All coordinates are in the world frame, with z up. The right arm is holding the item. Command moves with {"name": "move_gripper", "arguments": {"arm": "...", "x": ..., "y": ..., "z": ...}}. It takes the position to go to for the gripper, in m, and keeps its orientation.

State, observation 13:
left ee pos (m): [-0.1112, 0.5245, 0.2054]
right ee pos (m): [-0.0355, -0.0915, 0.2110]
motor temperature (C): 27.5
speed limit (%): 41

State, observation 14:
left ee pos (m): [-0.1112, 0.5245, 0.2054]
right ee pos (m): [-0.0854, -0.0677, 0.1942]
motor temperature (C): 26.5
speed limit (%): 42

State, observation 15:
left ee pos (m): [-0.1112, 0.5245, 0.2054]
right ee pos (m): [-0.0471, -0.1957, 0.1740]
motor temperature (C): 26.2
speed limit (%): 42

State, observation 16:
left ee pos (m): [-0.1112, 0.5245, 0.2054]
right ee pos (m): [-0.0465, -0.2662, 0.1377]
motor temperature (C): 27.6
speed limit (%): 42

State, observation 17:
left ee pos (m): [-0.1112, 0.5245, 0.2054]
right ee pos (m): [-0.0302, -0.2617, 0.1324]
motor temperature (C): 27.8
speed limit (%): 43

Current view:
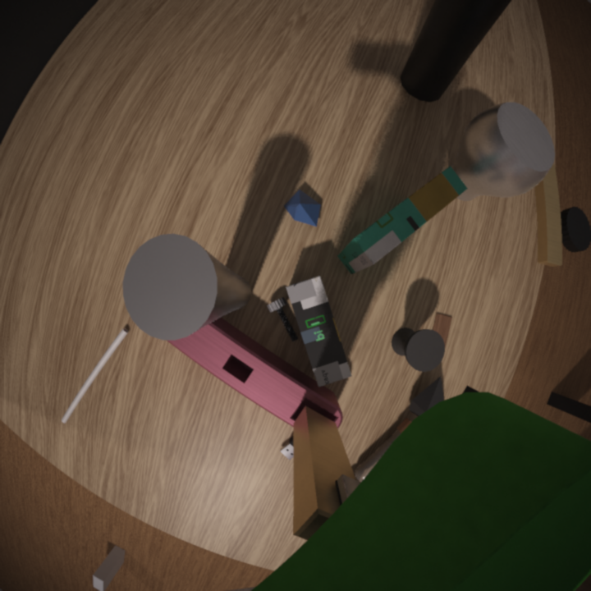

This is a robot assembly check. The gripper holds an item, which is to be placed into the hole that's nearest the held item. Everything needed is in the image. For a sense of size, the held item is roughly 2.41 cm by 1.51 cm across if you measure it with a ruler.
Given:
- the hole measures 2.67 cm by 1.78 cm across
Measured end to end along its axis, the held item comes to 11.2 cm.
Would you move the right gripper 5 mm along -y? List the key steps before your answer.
Now at [-0.0302, -0.2617, 0.1324]
Move by [0.0000, -0.0050, 0.0000]
x: -0.0302 + 0.0000 = -0.0302
y: -0.2617 - 0.0050 = -0.2667
z: 0.1324 + 0.0000 = 0.1324
So: {"name": "move_gripper", "arguments": {"arm": "right", "x": -0.0302, "y": -0.2667, "z": 0.1324}}
